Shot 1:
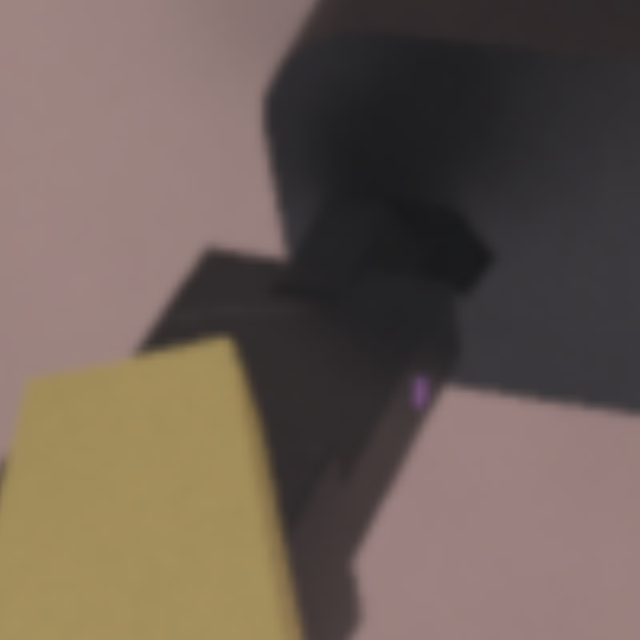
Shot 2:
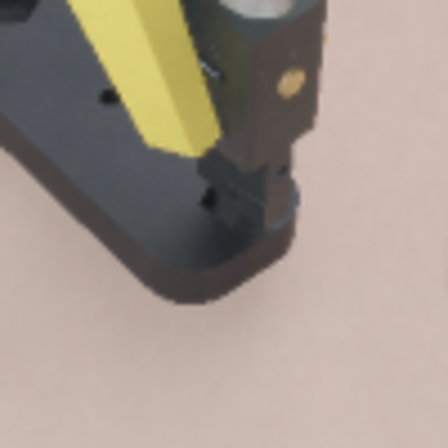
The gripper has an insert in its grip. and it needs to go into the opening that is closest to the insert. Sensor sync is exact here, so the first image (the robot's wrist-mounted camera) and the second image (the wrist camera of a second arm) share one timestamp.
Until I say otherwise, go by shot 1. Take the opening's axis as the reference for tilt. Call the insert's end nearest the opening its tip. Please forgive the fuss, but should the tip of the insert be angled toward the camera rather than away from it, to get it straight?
Yes
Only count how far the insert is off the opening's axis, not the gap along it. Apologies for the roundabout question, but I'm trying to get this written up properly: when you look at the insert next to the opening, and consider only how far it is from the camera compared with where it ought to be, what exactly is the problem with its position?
It's too far from the camera
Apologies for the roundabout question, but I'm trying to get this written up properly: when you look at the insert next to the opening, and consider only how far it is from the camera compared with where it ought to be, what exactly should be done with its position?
Move it closer to the camera
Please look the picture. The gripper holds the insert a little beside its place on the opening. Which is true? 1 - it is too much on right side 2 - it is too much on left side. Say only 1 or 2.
2
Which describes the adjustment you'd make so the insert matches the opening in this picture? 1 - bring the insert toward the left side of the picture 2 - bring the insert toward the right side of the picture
2
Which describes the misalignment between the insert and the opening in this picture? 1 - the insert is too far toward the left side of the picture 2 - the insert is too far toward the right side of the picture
1
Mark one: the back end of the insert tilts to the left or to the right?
left
